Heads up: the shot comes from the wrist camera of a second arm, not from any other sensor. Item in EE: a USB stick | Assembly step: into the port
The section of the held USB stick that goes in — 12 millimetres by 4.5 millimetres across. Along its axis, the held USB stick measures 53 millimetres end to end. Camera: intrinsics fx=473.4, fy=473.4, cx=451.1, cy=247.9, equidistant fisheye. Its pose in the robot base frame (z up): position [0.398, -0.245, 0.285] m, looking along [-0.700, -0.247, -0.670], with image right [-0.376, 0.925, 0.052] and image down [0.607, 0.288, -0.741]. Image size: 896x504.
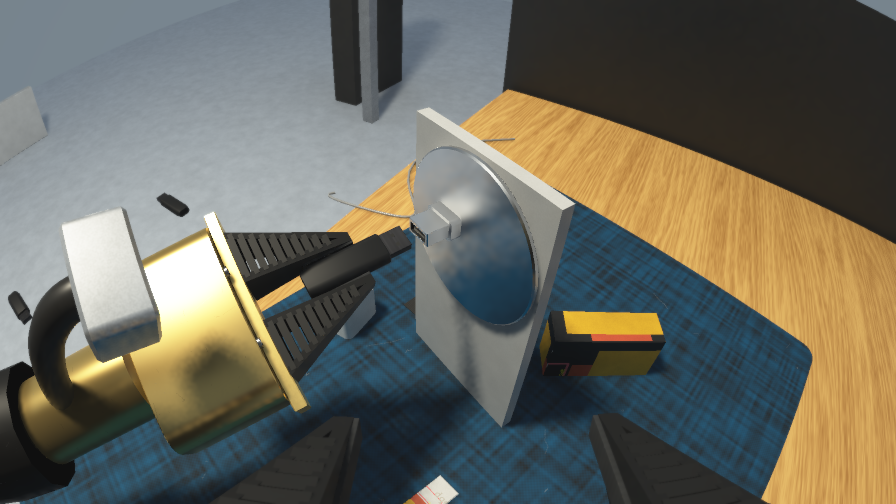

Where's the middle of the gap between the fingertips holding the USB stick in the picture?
[361, 258]
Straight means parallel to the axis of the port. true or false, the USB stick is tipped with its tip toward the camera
true
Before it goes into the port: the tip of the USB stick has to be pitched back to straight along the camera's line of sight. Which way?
Away from the lens
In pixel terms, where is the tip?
[405, 236]
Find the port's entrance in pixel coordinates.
[417, 232]
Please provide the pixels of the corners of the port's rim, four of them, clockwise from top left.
[410, 221], [425, 235], [425, 243], [410, 229]
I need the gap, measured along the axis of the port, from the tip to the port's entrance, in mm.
9.1 mm
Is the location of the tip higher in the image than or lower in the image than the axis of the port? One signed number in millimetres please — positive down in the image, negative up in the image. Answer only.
-0.3
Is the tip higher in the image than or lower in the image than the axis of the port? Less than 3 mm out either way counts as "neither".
neither
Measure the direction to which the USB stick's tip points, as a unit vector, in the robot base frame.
[-0.83, 0.55, 0.11]
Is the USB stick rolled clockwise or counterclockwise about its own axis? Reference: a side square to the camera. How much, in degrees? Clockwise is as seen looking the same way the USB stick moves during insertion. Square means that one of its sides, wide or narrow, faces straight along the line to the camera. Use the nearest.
Counterclockwise, 25 degrees
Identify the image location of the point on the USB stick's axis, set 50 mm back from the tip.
[310, 283]
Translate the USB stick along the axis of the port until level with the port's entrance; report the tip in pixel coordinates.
[421, 230]
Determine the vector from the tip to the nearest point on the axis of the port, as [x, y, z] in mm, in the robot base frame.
[-1.4, -2.3, -3.3]
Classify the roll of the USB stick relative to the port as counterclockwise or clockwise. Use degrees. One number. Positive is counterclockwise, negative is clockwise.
-18
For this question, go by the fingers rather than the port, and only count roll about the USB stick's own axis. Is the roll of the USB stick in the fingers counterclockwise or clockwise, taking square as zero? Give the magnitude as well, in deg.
Counterclockwise, 8 degrees
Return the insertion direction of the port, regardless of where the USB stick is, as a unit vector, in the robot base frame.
[-0.86, 0.51, 0.00]
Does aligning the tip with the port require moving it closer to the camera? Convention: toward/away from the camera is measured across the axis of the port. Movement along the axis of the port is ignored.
No
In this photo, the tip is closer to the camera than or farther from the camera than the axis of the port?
Closer
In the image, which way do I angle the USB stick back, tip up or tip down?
Tip down
